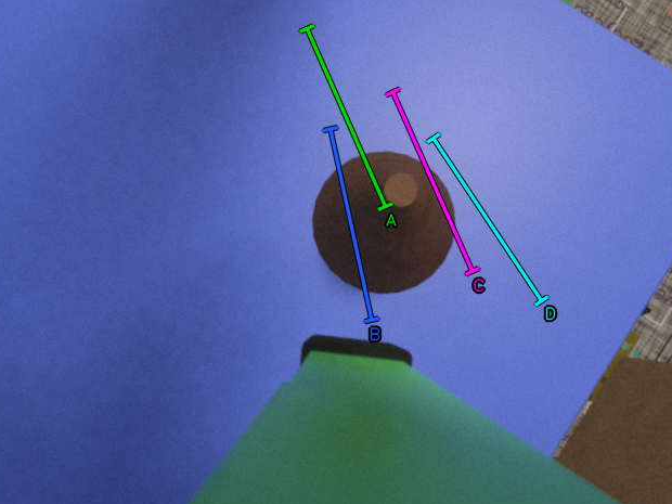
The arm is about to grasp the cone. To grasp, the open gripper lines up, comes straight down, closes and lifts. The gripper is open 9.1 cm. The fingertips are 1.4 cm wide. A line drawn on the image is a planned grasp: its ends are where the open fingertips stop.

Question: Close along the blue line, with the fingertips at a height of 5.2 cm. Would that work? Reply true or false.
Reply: false
